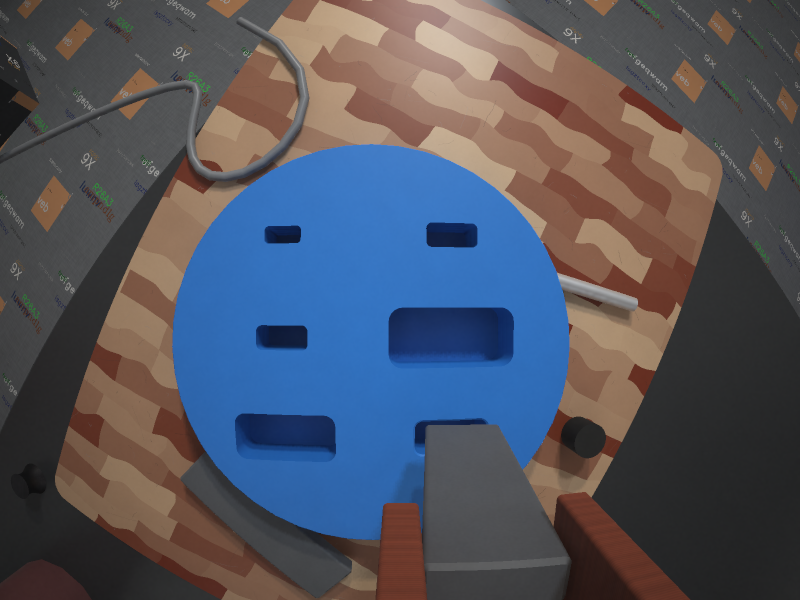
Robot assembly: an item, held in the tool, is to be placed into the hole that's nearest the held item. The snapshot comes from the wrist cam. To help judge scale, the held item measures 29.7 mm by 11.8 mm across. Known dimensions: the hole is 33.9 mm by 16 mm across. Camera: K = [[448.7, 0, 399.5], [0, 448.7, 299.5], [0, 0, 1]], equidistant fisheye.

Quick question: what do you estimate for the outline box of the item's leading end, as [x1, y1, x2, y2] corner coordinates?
[428, 426, 496, 449]

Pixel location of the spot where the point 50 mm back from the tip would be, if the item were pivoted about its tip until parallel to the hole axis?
[494, 483]

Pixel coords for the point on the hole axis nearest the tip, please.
[462, 454]

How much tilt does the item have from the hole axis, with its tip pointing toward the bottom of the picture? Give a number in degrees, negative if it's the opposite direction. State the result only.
-1.0

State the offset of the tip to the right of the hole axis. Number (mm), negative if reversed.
0

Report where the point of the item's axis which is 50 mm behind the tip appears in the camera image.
[473, 487]

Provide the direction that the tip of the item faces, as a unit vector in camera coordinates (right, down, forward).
[0.06, 0.00, 1.00]

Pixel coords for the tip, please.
[462, 437]

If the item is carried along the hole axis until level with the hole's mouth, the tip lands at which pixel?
[451, 422]

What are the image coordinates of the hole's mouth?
[451, 437]

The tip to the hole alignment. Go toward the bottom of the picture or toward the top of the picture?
Down

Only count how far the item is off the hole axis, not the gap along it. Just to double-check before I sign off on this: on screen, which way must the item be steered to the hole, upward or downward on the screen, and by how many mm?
Downward, 7 mm

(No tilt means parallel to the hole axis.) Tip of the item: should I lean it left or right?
Left.
